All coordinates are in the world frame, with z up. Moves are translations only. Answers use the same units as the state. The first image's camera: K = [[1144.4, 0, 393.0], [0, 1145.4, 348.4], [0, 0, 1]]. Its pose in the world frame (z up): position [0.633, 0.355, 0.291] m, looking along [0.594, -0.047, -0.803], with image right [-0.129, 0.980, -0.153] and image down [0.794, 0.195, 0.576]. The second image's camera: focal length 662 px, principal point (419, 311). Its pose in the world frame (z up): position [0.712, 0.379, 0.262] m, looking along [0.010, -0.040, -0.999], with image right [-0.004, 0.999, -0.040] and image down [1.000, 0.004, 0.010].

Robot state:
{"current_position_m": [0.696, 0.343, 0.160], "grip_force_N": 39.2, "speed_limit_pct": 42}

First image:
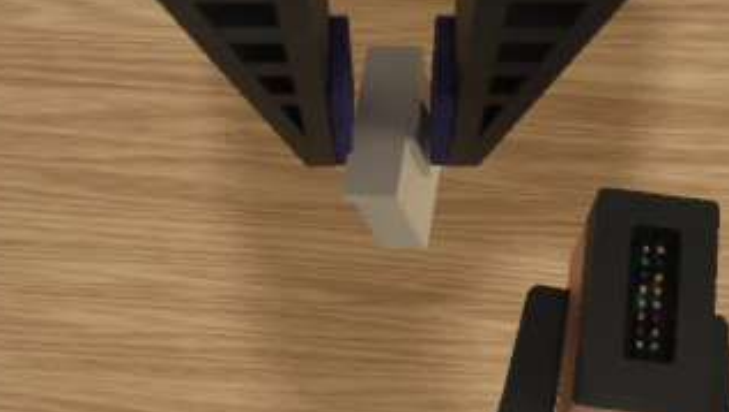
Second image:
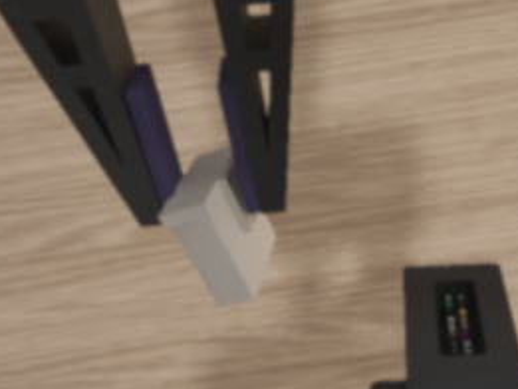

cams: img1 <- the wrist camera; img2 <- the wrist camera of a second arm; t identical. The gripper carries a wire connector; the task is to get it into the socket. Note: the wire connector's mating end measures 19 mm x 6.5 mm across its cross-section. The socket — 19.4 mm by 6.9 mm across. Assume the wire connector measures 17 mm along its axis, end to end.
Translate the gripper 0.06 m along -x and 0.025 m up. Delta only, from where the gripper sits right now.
[-0.060, 0.000, 0.025]
